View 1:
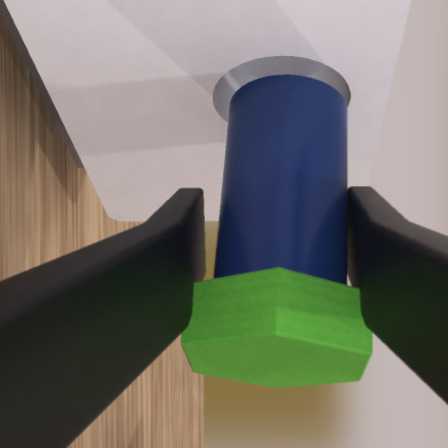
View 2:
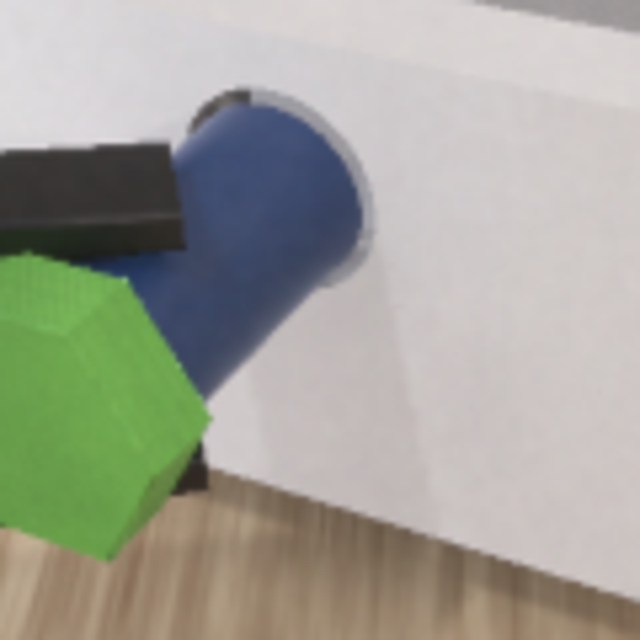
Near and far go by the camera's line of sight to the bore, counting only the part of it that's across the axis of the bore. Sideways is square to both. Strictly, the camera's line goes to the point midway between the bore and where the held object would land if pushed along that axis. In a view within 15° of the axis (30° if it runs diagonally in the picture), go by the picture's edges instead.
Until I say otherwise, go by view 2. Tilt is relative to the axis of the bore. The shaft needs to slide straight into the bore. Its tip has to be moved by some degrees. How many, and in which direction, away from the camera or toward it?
2 degrees, away from the camera.
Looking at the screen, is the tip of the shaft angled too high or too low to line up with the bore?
Too high
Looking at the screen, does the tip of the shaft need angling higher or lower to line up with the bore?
Lower
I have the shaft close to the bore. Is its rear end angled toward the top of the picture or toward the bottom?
Bottom
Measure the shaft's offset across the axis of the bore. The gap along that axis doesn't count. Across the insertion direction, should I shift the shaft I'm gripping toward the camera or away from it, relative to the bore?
I should shift it away from the camera.
